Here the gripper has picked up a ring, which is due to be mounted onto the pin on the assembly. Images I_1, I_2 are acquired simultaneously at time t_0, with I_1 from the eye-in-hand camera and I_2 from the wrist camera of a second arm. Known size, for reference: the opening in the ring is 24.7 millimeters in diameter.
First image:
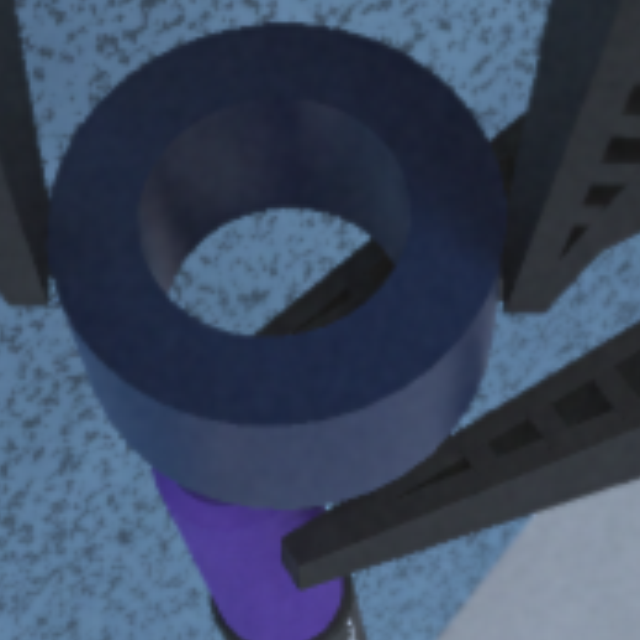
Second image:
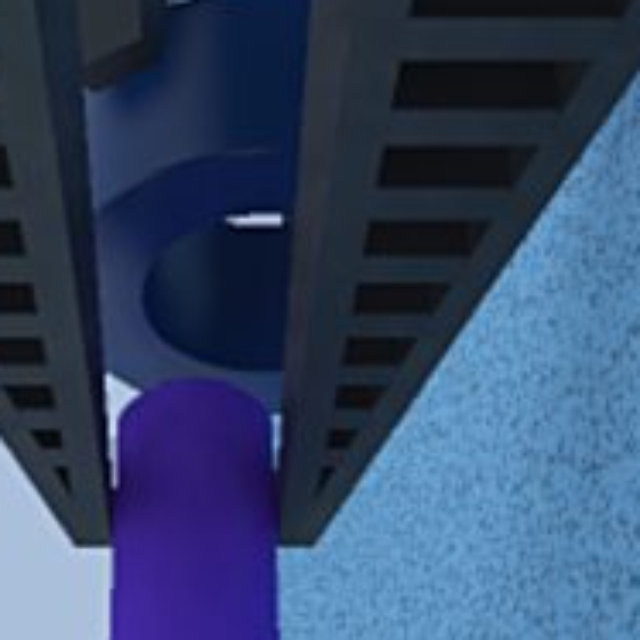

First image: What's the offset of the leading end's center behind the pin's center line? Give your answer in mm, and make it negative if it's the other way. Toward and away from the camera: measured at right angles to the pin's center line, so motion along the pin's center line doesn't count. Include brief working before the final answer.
The first image: leading end at [285, 315], pin at [226, 448]
The second image: leading end at [265, 299], pin at [194, 414]
Let g be the gap along the axis, d the offset away from the first image's camera, and s the offset to the right in the first image
s ≈ 9.6 mm
In the first image it looks 10.3 mm out along the axis: 0.38 g + 0.92 d - 0.07 s = 10.3
In the second image it looks 11.3 mm out along the axis: 0.79 g + 0.16 d + 0.59 s = 11.3
Solving: g = 5.1 mm, d = 9.8 mm
Final answer: 9.8
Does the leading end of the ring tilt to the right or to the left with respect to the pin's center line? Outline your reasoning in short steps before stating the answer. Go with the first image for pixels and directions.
Leading end at [285, 315]
20 mm back along its center line: [273, 215]
If it were straight, that would be at [263, 221]
The difference has a component of 11.9 px to the right
At about 11.05 px/mm, that's 11.9 / 11.05 = 1.1 mm
Its tail end leans asin(1.1 / 20) = 3° that way, so its leading end points to the left
Final answer: Left
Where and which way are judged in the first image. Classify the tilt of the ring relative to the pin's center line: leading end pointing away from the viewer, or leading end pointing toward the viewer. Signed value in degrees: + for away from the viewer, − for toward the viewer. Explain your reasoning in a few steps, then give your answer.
Leading end at [285, 315]
20 mm back along its center line: [273, 215]
If it were straight, that would be at [263, 221]
The difference has a component of 2.7 px away from the viewer
At about 9.73 px/mm, that's 2.7 / 9.73 = 0.3 mm
Its tail end leans asin(0.3 / 20) = 1° that way, so its leading end points toward the viewer
Final answer: -1
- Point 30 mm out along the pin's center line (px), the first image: [180, 323]
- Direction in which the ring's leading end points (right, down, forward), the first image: [0.09, 0.42, 0.90]
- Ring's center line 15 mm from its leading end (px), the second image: [262, 184]
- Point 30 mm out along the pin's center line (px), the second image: [195, 203]
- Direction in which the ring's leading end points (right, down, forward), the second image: [0.00, 0.89, -0.45]
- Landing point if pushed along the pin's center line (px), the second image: [266, 340]
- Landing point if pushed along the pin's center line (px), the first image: [291, 336]
